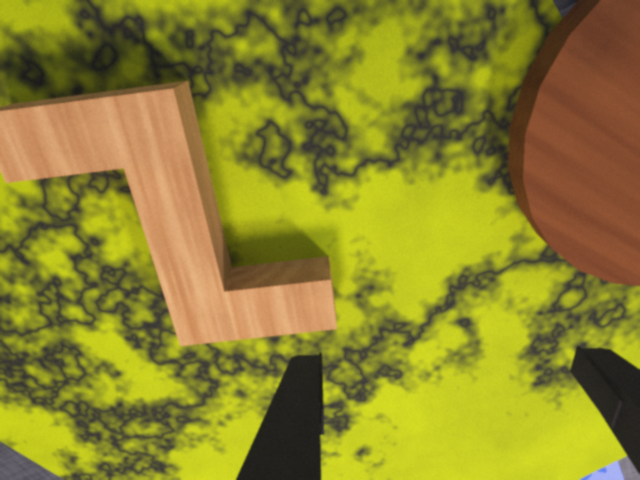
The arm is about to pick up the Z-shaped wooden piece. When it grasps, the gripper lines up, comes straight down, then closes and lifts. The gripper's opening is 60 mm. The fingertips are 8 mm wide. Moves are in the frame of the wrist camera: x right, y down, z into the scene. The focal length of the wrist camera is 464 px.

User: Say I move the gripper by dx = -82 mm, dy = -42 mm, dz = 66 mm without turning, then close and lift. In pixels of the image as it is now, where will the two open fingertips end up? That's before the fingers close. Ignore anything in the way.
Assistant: [106, 206] and [263, 203]

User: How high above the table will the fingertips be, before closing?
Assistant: 7 mm

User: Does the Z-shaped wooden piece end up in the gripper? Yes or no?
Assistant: Yes

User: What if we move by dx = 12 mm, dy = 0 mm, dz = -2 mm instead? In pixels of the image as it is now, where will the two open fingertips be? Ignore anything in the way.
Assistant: [373, 367] and [629, 361]

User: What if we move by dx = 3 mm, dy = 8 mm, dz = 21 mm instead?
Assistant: [332, 371] and [542, 365]

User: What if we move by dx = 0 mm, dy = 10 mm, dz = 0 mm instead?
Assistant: [322, 407] and [572, 400]

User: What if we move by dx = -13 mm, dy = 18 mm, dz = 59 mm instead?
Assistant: [286, 372] and [450, 368]

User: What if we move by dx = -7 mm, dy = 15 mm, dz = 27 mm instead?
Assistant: [298, 389] and [500, 384]

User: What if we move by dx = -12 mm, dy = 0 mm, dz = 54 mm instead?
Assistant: [288, 323] and [456, 319]

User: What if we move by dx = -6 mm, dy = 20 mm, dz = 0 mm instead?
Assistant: [297, 450] and [548, 443]
